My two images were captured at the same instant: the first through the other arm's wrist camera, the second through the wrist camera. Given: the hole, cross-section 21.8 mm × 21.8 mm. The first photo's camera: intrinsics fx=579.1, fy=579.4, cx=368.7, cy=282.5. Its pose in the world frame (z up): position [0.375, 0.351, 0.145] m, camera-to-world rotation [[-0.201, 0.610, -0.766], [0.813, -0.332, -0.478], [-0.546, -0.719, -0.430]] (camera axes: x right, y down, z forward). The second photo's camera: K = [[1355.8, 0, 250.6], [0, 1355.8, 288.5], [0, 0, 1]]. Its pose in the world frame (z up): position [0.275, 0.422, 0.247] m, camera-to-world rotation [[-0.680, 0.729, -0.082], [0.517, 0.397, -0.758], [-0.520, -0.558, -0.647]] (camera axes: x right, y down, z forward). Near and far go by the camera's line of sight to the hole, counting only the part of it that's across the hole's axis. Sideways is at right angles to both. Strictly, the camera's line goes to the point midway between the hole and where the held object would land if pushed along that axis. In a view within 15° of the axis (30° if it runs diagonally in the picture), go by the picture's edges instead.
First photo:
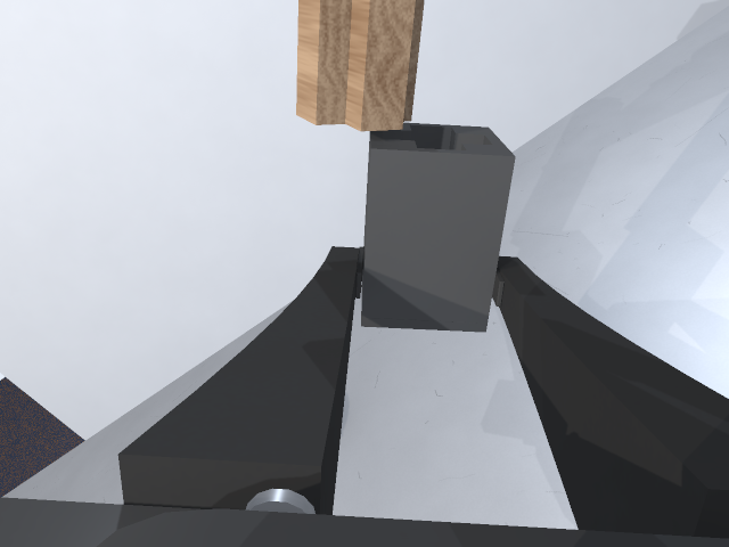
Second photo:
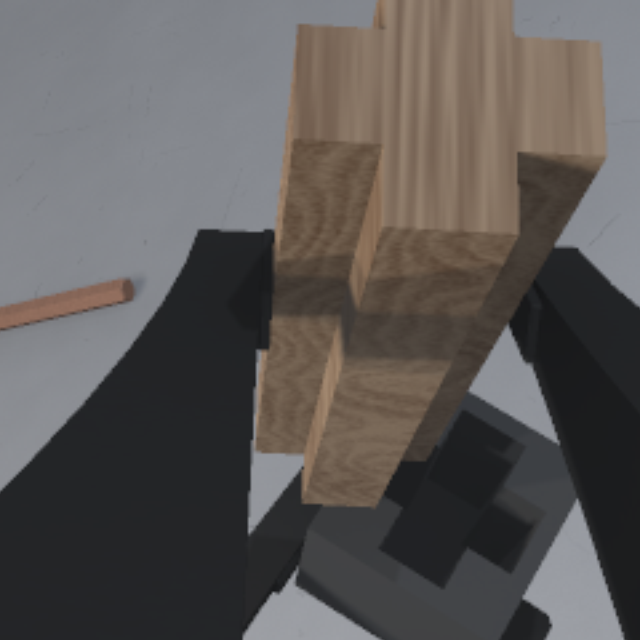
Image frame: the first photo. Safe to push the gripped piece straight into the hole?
No. Roll the gripped piece 30° clockwise, as seen from its rear end. Move the gripped piece 16.8 mm to the right and 1.1 mm further from the camera. Then push it straight in.
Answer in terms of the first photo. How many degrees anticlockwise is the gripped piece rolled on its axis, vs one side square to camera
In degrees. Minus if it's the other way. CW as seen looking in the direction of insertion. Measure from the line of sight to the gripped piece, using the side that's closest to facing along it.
29
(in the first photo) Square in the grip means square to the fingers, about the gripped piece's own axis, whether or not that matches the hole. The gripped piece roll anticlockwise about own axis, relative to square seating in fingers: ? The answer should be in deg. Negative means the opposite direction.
0
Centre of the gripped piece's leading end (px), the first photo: x=354, y=118
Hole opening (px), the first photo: x=435, y=136
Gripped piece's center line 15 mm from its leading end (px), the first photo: x=359, y=38
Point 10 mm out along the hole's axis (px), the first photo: x=441, y=85
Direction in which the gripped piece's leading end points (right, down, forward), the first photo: [-0.08, 0.89, 0.45]
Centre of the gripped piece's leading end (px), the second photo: x=341, y=421
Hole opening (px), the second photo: x=453, y=496
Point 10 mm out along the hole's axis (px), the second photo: x=466, y=476
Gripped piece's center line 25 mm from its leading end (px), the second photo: x=361, y=359
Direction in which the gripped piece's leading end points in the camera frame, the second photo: [-0.03, 0.37, 0.93]
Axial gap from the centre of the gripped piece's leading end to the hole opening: 2.9 mm
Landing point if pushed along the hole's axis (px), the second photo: x=339, y=428
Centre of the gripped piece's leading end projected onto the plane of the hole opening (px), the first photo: x=354, y=132
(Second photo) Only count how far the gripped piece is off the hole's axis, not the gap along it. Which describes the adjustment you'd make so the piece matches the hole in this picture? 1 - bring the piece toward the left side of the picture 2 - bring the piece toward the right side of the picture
2
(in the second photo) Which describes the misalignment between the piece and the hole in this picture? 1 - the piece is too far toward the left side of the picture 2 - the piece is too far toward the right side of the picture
1
